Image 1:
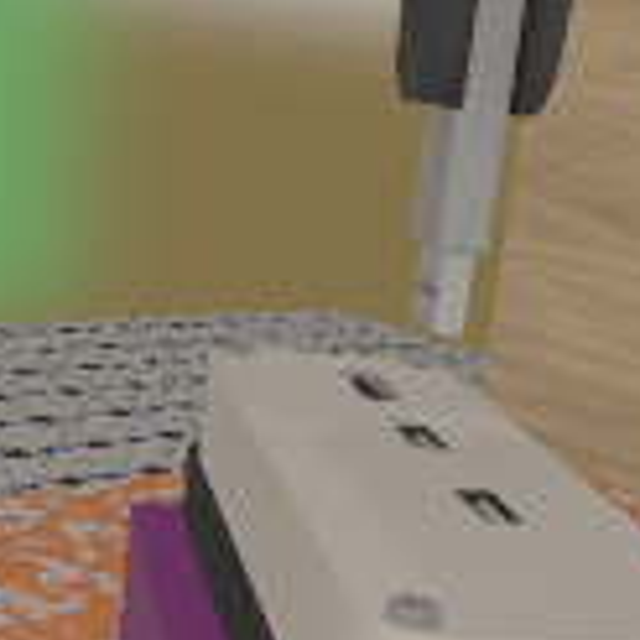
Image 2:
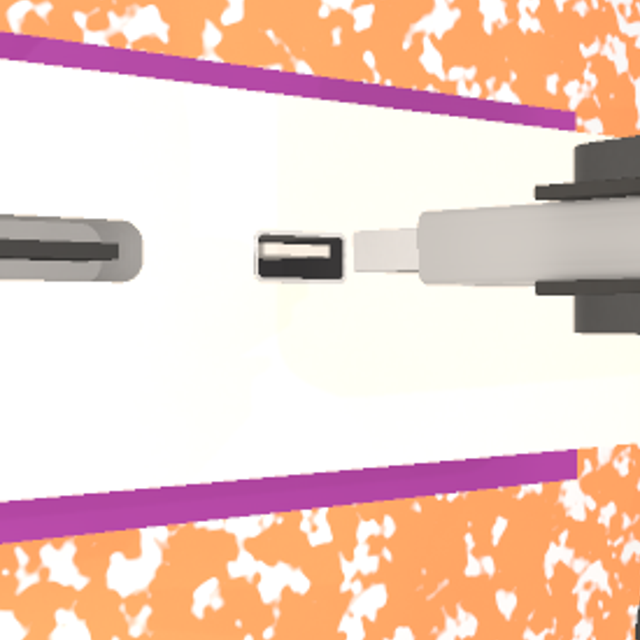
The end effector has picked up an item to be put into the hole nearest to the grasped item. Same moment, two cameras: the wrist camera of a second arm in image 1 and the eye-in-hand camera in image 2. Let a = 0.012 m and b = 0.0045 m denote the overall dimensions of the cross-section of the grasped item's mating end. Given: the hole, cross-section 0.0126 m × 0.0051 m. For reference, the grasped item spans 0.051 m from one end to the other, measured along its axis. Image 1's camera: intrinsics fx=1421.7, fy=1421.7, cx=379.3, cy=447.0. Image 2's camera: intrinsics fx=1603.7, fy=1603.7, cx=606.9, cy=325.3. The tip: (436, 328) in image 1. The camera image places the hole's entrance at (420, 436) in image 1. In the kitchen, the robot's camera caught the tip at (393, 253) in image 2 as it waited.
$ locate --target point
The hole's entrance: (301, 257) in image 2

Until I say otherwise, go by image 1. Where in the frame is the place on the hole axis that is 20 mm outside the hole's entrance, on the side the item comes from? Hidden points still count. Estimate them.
(439, 305)
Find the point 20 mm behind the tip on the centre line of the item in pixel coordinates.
(455, 191)
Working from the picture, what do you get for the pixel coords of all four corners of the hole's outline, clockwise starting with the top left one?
(393, 424), (425, 426), (448, 449), (415, 447)
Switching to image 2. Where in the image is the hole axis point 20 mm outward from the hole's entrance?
(413, 252)
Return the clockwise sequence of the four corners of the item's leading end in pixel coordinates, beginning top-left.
(351, 231), (432, 235), (432, 274), (351, 272)
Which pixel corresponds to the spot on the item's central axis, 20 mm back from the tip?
(519, 247)
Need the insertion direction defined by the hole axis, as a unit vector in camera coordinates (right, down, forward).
[-0.75, 0.00, 0.66]
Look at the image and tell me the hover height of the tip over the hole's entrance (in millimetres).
17
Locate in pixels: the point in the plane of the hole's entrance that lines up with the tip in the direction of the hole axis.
(301, 257)
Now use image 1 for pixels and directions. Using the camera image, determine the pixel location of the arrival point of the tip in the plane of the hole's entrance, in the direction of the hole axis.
(420, 436)
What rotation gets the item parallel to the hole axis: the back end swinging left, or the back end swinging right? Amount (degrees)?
0.0°
